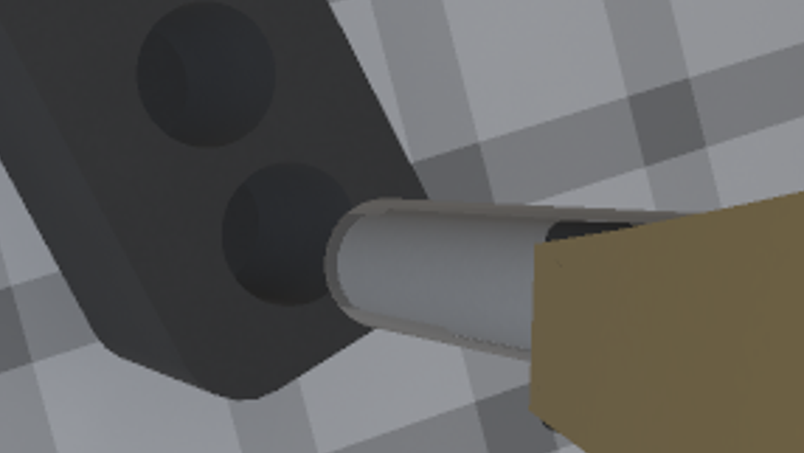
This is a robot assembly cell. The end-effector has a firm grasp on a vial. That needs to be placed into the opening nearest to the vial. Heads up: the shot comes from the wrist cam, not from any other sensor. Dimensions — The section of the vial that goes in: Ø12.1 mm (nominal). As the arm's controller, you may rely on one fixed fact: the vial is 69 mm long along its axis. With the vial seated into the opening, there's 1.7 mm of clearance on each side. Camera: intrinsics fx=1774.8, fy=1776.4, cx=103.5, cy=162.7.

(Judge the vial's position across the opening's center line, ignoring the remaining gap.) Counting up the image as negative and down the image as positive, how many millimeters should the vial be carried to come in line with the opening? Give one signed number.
-1.8 mm
